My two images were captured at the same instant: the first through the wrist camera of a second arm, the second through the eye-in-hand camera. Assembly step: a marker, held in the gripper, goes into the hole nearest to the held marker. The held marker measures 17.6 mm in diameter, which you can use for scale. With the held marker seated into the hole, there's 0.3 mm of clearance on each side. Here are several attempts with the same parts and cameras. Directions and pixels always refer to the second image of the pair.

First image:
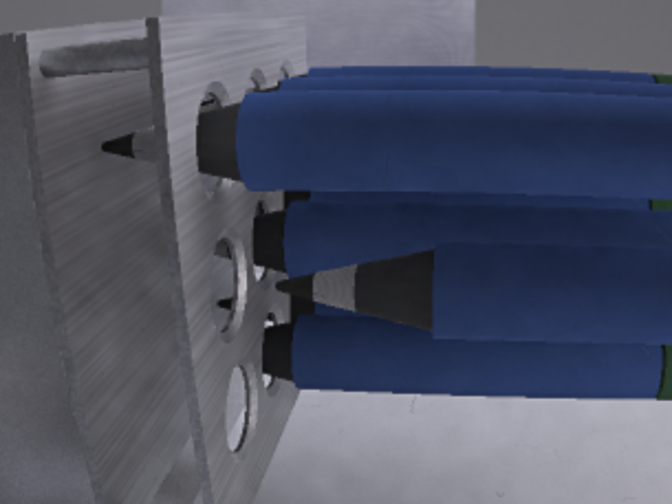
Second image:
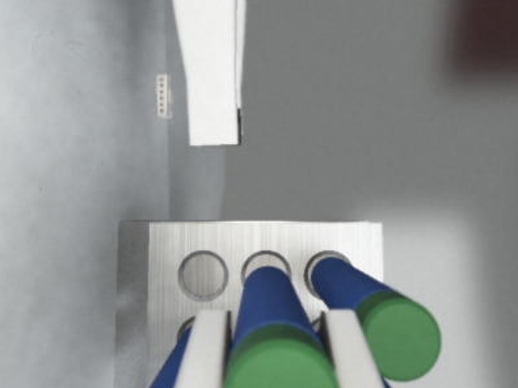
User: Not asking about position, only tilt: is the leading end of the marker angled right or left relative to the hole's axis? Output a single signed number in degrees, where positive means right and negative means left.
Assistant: 0
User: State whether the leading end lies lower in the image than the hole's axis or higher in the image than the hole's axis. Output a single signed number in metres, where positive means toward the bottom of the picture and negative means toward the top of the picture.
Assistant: 0.0000
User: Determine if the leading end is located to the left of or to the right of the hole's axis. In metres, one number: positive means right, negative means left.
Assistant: 0.0000

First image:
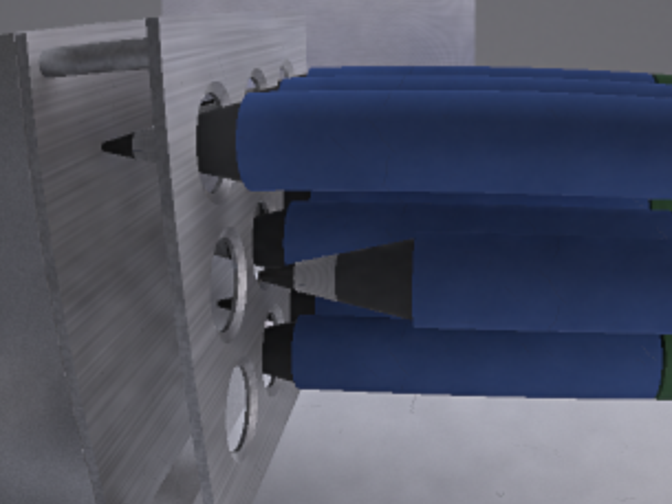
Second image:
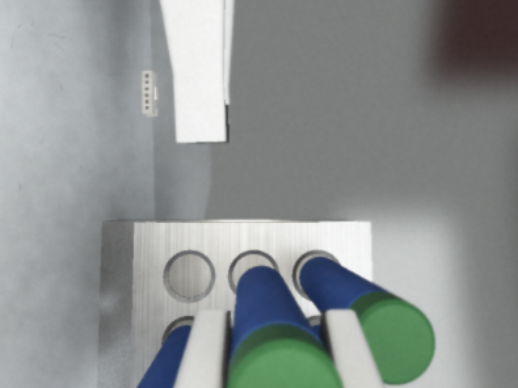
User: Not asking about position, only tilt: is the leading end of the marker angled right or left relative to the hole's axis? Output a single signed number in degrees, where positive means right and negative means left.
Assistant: 0
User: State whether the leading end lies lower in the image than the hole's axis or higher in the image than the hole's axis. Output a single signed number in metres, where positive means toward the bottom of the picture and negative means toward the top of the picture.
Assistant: 0.0003
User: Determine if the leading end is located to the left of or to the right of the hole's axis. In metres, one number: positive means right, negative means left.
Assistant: 0.0019

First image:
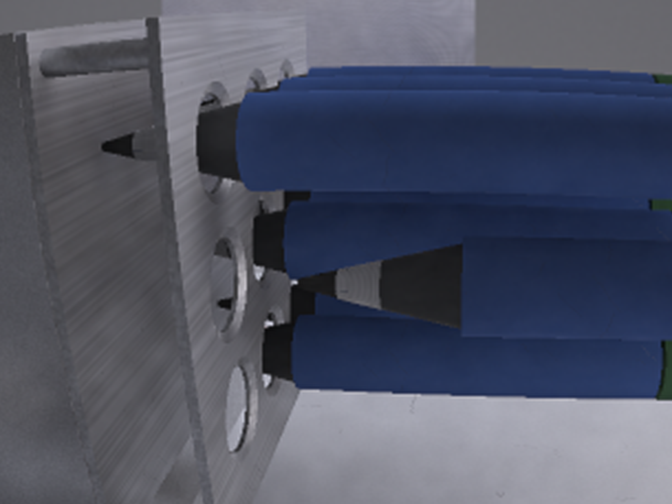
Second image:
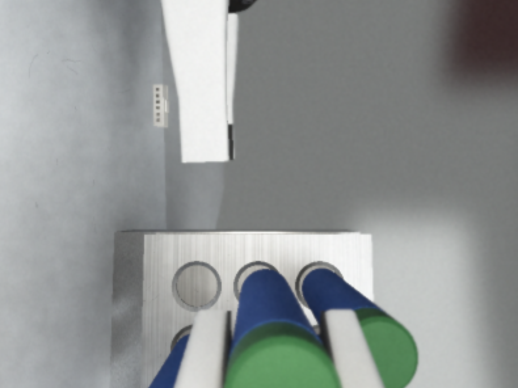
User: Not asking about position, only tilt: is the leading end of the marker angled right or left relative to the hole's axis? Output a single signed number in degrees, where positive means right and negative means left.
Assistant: -1
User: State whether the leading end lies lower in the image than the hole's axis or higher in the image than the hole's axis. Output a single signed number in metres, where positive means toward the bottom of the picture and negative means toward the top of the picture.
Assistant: -0.0037
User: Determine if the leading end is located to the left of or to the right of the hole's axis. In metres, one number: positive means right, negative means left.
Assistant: 0.0021
